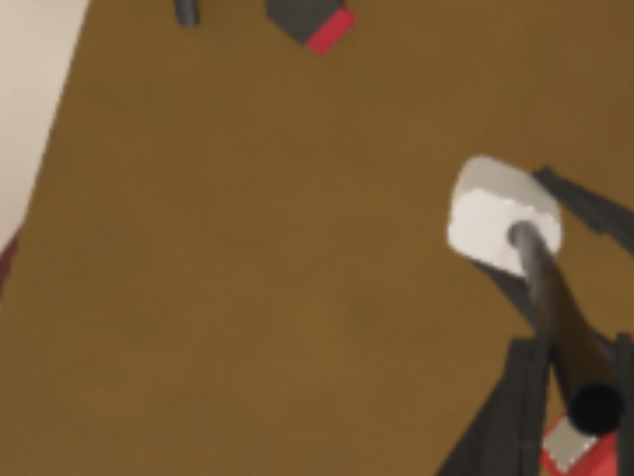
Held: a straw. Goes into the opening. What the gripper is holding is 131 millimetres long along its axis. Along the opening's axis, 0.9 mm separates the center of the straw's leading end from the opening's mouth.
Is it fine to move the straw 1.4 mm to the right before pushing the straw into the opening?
Not yet. That move goes the wrong way. Swing the straw's back end 3.0° to the left and 11.2° away from the viewer, pivoting on its leading end. Move the straw 1.4 mm to the left. Then push it straight in.
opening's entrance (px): [521, 235]
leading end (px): [526, 234]
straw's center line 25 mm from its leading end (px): [533, 251]
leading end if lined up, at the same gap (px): [521, 236]
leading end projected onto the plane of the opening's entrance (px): [526, 233]
